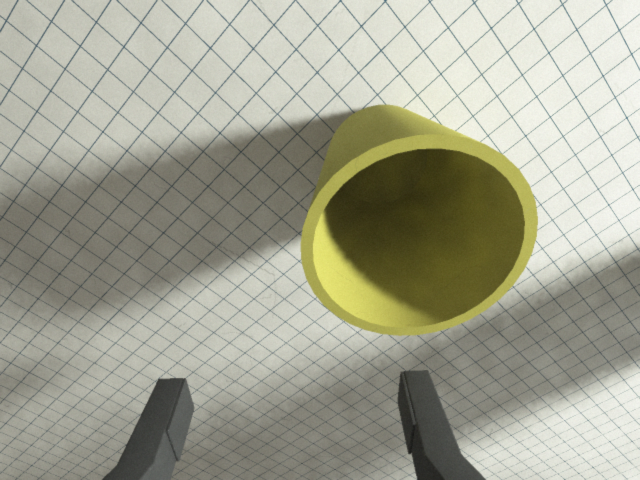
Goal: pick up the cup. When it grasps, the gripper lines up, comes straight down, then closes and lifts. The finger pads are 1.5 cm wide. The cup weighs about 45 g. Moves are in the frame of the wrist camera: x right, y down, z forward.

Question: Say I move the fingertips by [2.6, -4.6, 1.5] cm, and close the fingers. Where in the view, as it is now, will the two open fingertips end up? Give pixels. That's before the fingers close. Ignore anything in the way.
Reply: [275, 252] and [462, 246]

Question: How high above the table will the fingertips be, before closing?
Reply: 4.4 cm

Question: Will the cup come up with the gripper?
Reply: No

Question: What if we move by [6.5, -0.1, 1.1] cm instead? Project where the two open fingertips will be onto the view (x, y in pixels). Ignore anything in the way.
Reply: [381, 379] and [573, 373]

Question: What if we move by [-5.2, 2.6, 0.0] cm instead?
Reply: [32, 470] and [240, 463]

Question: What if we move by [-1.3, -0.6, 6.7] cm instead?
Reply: [206, 330] and [345, 325]

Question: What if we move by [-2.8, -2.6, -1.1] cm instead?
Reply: [86, 320] and [312, 313]

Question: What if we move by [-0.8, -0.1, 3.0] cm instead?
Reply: [193, 361] and [364, 356]

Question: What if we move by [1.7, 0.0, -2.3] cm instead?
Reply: [226, 424] and [476, 416]

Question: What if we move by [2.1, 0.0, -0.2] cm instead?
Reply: [254, 394] and [465, 388]
